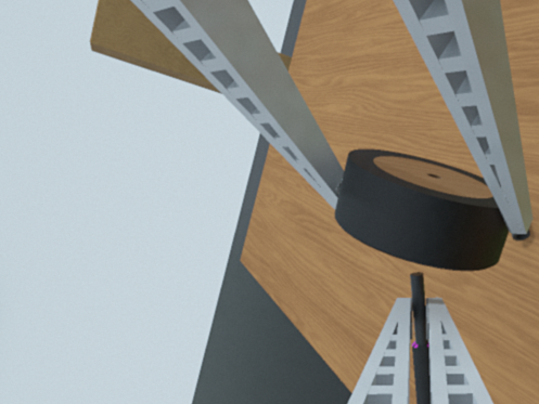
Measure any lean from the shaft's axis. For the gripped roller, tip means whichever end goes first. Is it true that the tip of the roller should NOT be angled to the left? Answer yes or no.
yes
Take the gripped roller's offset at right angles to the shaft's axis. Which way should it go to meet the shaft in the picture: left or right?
Left
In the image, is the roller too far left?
No
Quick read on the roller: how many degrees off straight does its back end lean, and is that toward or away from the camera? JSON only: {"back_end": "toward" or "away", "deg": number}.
{"back_end": "toward", "deg": 6}
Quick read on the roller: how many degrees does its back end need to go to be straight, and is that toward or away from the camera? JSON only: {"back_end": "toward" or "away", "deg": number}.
{"back_end": "away", "deg": 6}
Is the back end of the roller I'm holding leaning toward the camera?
Yes.
